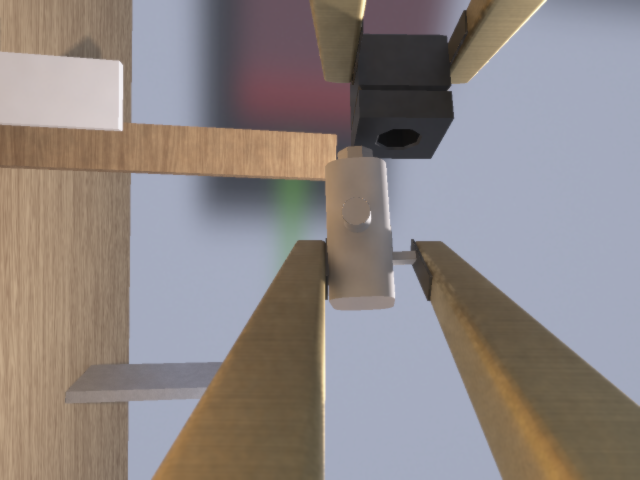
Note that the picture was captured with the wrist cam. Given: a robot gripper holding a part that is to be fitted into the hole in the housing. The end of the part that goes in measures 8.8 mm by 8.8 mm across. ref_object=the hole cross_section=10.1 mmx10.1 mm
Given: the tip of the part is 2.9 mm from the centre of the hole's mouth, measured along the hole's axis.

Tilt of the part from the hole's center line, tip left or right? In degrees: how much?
1° left
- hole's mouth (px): (398, 140)
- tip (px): (355, 153)
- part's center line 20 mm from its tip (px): (358, 228)
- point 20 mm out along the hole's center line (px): (402, 214)
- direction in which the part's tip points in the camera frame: [-0.02, -0.96, 0.28]
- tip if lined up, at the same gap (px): (398, 150)
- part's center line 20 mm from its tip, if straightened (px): (357, 228)
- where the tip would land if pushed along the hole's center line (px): (355, 143)
